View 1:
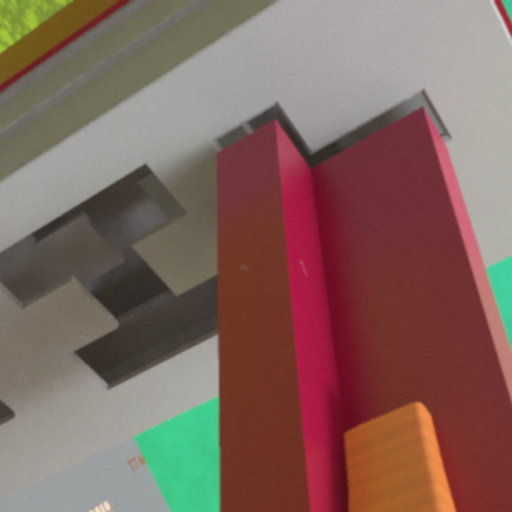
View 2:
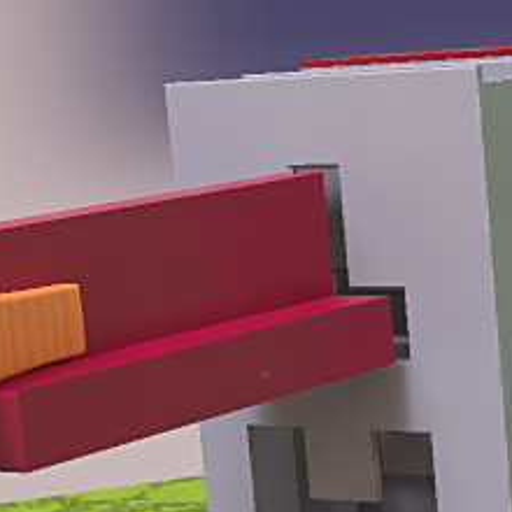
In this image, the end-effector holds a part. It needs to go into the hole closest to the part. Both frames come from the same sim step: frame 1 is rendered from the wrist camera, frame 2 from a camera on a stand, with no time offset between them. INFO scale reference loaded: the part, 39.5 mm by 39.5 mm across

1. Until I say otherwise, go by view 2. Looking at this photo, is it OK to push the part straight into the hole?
Yes. It's lined up and straight, so slide it straight in.

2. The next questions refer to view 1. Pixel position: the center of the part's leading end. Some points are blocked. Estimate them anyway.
(347,172)

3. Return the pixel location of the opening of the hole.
(347,164)

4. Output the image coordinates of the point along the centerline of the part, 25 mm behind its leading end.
(360,243)

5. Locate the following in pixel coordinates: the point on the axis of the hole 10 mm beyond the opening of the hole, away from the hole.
(351,191)

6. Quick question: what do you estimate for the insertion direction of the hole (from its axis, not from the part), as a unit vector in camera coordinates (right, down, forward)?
[0.01, -0.71, 0.71]

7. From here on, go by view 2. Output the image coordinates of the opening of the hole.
(321,264)

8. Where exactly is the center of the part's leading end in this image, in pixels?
(313,267)

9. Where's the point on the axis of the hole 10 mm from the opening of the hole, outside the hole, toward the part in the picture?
(292,271)

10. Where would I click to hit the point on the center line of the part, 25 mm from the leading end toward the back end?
(236,284)

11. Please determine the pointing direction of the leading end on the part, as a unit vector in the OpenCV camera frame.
[0.53, -0.18, 0.83]

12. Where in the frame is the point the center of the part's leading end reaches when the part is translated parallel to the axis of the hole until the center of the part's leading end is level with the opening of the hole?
(321,265)

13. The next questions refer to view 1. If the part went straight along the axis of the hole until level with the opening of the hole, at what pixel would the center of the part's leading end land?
(346,164)
